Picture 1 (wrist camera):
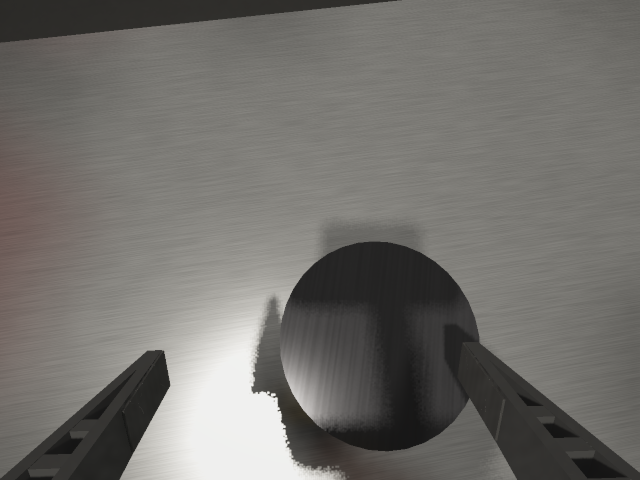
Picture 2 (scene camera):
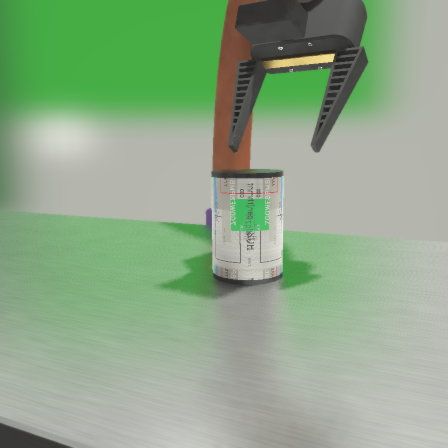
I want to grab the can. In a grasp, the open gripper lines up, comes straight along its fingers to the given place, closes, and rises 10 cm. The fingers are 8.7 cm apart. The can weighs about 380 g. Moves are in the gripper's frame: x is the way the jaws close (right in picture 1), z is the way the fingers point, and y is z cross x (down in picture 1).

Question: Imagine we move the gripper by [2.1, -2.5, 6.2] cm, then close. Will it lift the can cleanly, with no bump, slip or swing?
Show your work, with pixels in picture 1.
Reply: Open fingertips: [261, 227] and [453, 224]
Their height above the table: 9.6 cm
Way in: clear.
The fingers overlap it by 2.1 cm from their tips.
They meet a corner or a slope.
That's too steep for friction to hold.
Answer: No.

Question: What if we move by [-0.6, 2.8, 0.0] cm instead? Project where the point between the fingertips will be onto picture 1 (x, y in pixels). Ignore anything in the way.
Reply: [296, 437]

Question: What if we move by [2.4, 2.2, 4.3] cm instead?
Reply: [368, 339]
